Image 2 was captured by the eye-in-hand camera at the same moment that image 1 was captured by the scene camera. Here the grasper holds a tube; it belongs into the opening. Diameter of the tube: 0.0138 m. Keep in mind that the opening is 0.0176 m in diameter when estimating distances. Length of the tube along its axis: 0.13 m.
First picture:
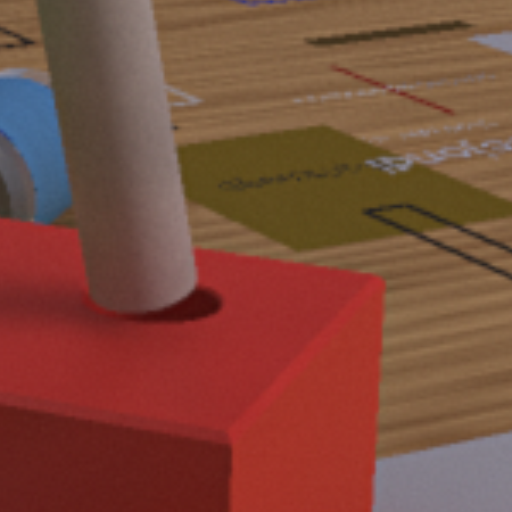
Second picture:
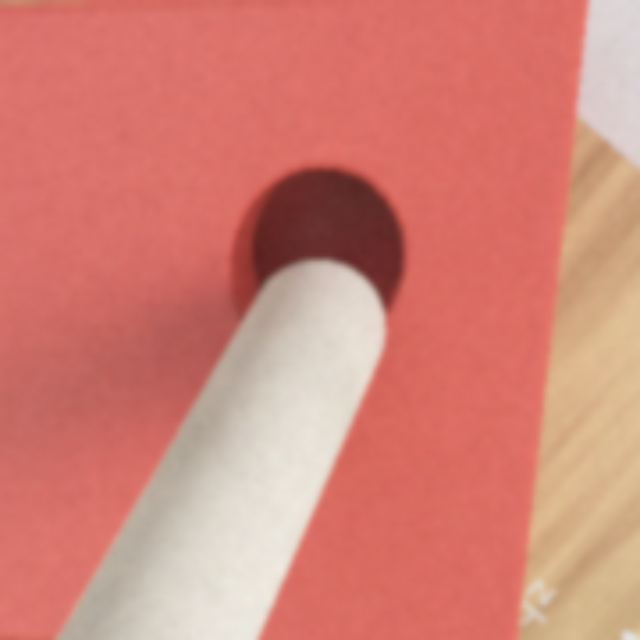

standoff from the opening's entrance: 4.0 mm
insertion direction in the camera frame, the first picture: [-0.02, 0.98, 0.22]
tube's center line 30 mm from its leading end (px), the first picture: (106, 73)
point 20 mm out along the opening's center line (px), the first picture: (157, 149)
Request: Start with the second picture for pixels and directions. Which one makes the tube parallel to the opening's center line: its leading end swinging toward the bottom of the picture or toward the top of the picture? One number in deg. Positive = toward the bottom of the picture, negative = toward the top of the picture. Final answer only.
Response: 14
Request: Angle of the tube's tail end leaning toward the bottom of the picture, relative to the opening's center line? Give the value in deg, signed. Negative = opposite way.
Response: 14
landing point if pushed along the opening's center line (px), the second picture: (319, 326)
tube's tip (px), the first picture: (143, 284)
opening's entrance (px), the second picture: (314, 262)
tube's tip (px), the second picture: (316, 330)
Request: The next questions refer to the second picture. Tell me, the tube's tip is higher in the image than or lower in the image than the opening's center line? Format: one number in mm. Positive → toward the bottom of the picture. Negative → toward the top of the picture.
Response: 6.1
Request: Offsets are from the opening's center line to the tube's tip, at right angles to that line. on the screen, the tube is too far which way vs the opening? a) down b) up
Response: a
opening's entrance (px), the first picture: (152, 298)
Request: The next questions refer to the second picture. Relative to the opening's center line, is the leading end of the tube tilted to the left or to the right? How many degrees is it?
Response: right, 6°
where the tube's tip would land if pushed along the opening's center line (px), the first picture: (141, 313)
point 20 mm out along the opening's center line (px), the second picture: (300, 279)
